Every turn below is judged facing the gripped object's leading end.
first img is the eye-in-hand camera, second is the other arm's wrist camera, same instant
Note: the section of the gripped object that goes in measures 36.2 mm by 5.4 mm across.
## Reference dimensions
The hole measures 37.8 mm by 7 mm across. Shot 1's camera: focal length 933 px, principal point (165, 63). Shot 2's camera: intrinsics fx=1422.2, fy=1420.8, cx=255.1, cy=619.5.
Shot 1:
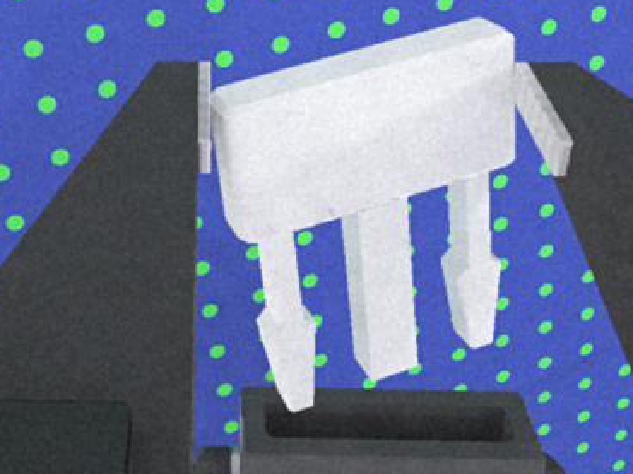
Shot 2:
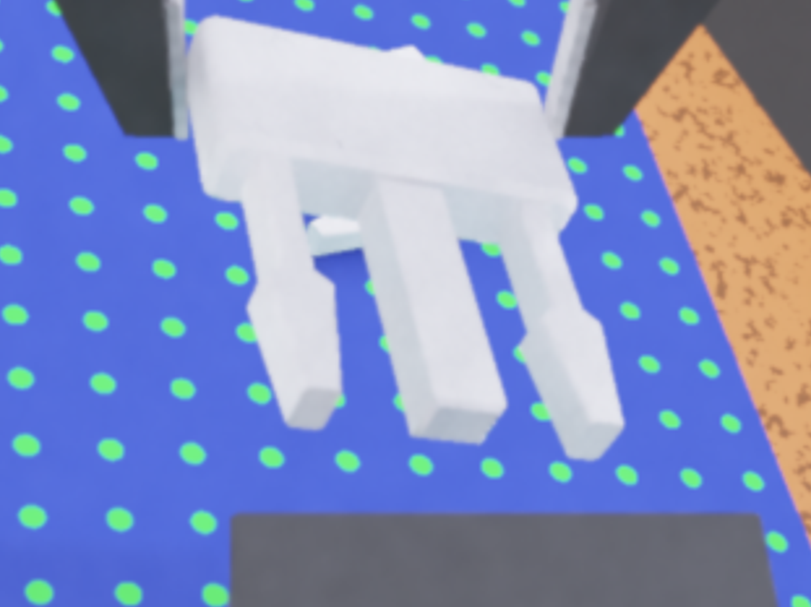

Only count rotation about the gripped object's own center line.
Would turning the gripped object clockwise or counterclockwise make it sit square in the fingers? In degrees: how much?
counterclockwise, 19°

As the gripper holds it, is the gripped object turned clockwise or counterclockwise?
clockwise
